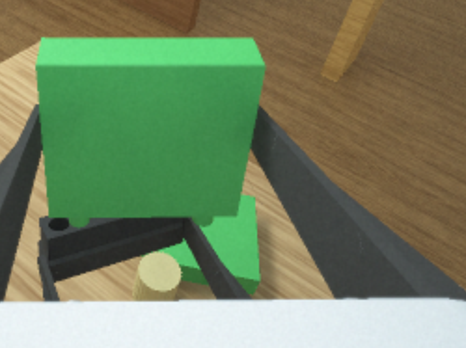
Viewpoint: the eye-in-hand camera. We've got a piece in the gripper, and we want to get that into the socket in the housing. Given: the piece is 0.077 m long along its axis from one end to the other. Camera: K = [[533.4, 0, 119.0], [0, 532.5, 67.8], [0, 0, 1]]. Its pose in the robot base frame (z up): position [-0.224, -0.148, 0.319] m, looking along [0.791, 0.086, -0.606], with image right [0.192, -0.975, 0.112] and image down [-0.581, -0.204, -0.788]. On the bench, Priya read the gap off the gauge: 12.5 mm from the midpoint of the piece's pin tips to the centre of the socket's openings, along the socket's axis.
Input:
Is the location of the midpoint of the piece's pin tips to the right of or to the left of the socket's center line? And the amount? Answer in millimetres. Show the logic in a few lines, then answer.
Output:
Leading end at (141, 219), socket at (112, 209)
Gap along the axis ≈ 12.5 mm
Pushed straight in, it lands at (140, 244)
Its miss has a component of 28.4 px right
Scale that way ≈ 2.4 px/mm
Offset = 28.4 / 2.4 = 11.8 mm
Answer: right, 11.8 mm
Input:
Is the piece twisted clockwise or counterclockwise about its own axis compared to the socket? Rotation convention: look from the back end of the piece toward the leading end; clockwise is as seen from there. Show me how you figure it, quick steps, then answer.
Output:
Across its leading end, its midline runs from (69, 220) to (212, 219)
Matched to the socket, that would run from (72, 241) to (203, 199)
So it's rolled about 21° clockwise
Answer: clockwise
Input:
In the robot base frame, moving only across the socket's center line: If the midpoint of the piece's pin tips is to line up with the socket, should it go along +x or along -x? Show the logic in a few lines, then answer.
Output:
Move right ≈ -11.8 mm, along [0.19, -0.97, 0.13]
Move to the far side ≈ 21.8 mm, along [0.96, 0.16, -0.23]
x: -11.8 × 0.19 + 21.8 × 0.96 = 18.7 mm
Answer: +x
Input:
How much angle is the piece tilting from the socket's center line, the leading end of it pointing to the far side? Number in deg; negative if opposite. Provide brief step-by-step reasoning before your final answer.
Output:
If it were straight, the piece would be seen about 50° from end-on
It's seen about 41° from end-on
Its back end leans 50 - 41 = 9° to the near side, so its leading end points to the far side
Answer: 9
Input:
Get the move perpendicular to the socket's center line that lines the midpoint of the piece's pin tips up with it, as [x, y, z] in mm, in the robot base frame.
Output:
[18.7, 15.0, -6.5]
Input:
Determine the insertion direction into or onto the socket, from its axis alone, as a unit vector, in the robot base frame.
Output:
[-0.21, -0.16, -0.96]
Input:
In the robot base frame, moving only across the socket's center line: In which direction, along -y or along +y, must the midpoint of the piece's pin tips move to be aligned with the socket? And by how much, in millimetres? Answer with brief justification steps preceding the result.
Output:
Move right ≈ -11.8 mm, along [0.19, -0.97, 0.13]
Move to the far side ≈ 21.8 mm, along [0.96, 0.16, -0.23]
y: -11.8 × -0.97 + 21.8 × 0.16 = 14.9 mm
Answer: +y, 14.9 mm
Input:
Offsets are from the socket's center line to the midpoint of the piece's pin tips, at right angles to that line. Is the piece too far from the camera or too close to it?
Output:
Too close to the camera, by 21.8 mm.
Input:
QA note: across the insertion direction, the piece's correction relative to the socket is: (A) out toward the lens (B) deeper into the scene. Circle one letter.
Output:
B
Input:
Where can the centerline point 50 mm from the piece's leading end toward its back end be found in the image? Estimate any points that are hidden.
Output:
(146, 118)
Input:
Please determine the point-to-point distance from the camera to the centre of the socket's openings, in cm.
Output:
24.0 cm
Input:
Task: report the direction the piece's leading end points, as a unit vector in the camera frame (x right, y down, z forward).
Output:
[-0.01, 0.84, 0.55]
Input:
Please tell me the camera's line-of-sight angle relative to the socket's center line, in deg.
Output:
51°
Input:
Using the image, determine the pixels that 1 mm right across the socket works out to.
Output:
2.3
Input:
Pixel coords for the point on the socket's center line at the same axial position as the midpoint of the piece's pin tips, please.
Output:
(111, 185)
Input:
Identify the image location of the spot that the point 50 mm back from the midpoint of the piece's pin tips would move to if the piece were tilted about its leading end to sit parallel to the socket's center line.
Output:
(141, 106)
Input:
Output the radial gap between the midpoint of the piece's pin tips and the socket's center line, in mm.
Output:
24.8 mm
